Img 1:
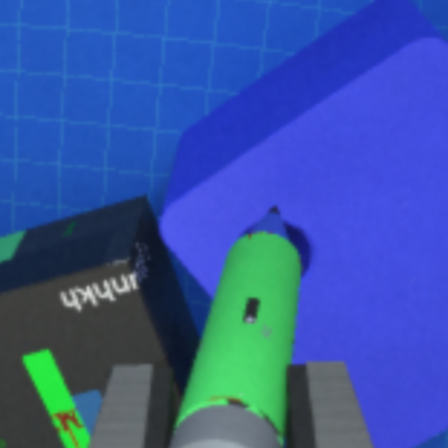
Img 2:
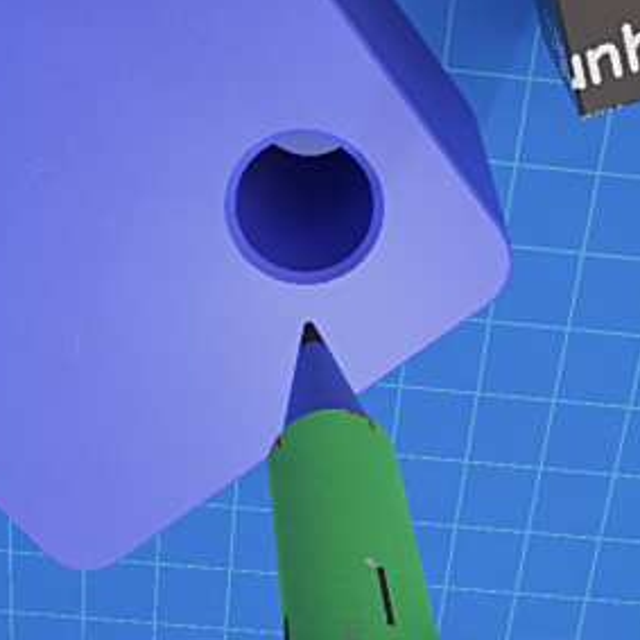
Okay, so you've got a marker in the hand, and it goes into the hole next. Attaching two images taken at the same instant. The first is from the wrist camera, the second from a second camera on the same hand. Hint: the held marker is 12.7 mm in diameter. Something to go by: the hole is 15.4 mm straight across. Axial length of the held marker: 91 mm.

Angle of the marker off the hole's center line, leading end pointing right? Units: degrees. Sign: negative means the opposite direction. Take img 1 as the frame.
5
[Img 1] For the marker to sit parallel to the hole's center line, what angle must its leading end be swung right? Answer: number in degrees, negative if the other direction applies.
-5
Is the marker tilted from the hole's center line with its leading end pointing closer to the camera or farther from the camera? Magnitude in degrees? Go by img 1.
Farther, 4°
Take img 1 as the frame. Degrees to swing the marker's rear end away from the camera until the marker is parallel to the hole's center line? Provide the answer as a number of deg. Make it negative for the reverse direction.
4
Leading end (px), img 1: (274, 208)
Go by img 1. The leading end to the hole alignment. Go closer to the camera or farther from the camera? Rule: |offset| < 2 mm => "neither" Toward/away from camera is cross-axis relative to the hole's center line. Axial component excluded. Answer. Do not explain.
Farther
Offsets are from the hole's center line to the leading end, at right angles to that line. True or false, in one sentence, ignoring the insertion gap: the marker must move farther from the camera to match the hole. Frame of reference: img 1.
True, it must move farther from the camera.
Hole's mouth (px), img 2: (304, 209)
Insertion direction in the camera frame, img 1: [0.04, -0.51, 0.86]
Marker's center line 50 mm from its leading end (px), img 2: (353, 593)
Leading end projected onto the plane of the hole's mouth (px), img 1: (274, 202)
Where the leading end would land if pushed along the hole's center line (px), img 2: (309, 315)
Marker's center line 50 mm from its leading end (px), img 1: (252, 323)
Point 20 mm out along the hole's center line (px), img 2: (301, 278)
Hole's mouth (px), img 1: (274, 258)
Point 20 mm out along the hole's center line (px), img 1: (275, 306)
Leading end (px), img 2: (309, 326)
